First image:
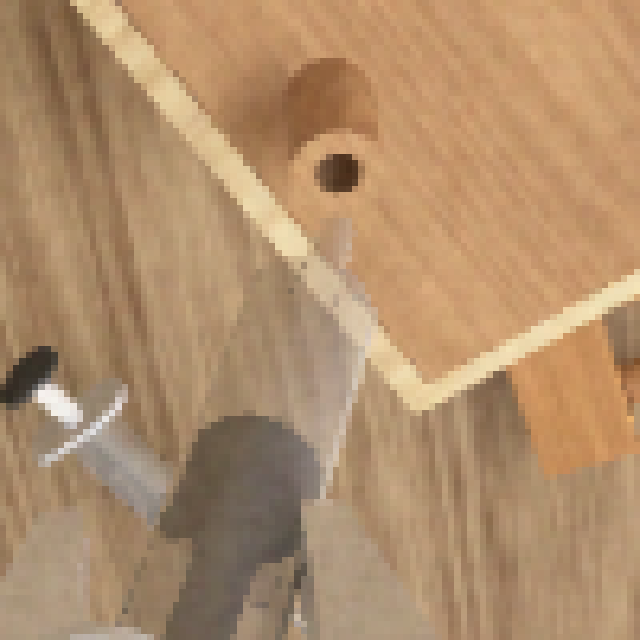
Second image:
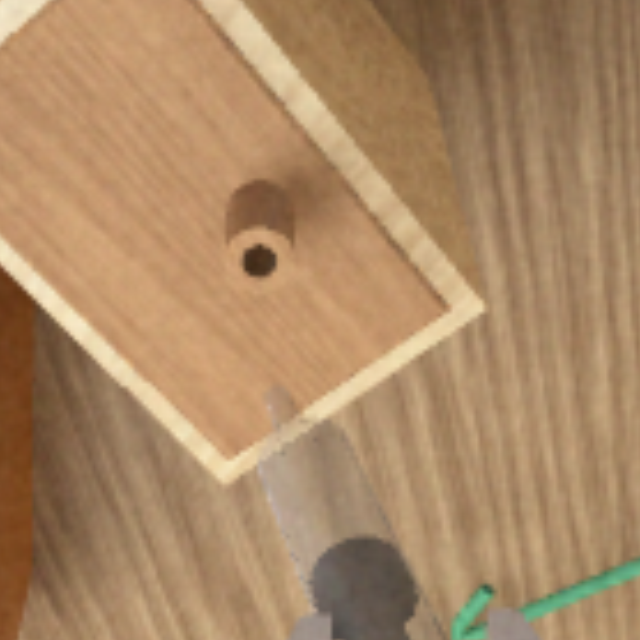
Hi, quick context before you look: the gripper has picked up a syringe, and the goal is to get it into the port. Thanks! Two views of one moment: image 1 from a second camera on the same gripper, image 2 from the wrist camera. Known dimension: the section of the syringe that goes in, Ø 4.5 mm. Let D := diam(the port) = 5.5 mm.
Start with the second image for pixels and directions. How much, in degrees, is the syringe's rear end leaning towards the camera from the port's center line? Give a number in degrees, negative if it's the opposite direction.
-1
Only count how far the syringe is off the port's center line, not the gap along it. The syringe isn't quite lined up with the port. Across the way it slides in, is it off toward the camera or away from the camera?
away
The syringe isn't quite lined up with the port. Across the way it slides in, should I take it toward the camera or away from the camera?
toward
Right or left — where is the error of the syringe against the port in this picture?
Right
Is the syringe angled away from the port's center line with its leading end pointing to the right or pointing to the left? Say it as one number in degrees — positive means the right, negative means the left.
-13
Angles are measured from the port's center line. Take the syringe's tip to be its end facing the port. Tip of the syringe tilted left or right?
Left
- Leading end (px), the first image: (337, 230)
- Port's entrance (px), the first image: (338, 173)
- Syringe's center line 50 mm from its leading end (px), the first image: (233, 534)
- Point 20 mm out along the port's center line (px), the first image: (350, 268)
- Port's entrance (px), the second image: (259, 261)
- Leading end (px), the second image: (276, 395)
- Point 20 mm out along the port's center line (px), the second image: (258, 324)
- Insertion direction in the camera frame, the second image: [-0.02, -0.59, 0.80]
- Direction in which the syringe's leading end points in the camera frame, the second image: [-0.25, -0.59, 0.77]
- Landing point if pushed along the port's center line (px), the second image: (276, 309)
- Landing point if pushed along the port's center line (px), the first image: (323, 109)
